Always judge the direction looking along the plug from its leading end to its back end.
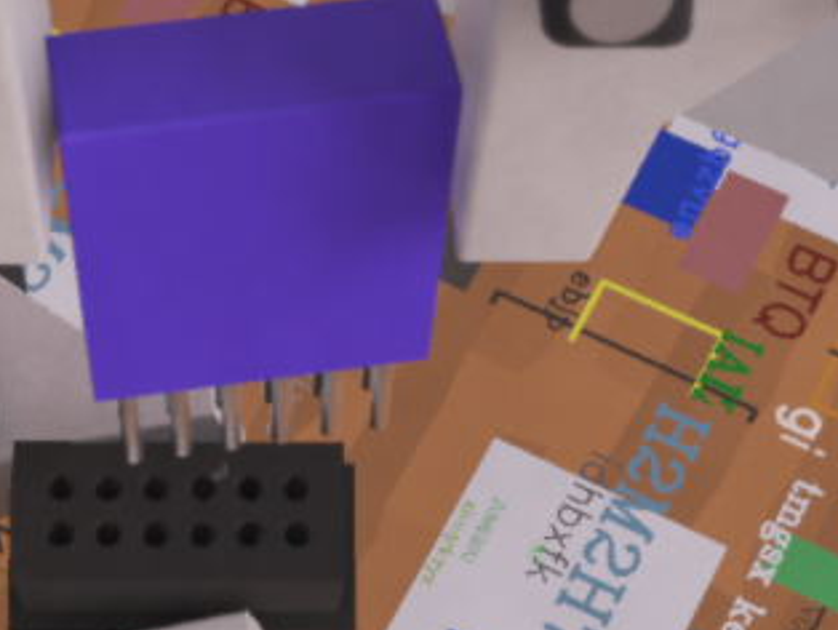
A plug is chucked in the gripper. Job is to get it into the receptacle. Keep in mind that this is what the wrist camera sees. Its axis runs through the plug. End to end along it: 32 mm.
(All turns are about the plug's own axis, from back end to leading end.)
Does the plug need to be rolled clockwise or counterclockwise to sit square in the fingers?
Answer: Counterclockwise
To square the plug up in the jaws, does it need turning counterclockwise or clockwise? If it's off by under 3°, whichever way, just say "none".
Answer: Counterclockwise
